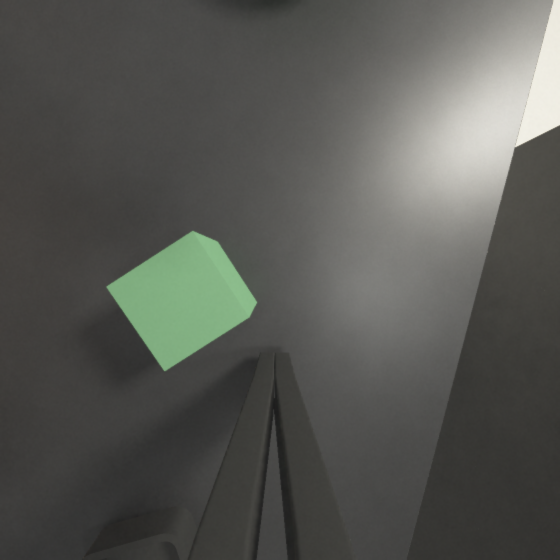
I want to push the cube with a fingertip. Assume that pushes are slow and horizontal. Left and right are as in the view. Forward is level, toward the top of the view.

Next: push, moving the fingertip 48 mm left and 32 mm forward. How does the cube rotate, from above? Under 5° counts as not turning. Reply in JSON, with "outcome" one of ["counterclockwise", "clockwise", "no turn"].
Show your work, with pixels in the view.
The push goes from (274, 369) to (193, 317).
In the view, it goes mostly left.
The center of mass is at (195, 295). Projected to the push's height, it's at (204, 292).
The push's line passes below the center of mass.
Pushing left, below the center of mass, turns it clockwise.
Answer: {"outcome": "clockwise"}

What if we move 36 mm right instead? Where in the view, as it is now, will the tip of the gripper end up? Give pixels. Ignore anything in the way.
(333, 369)
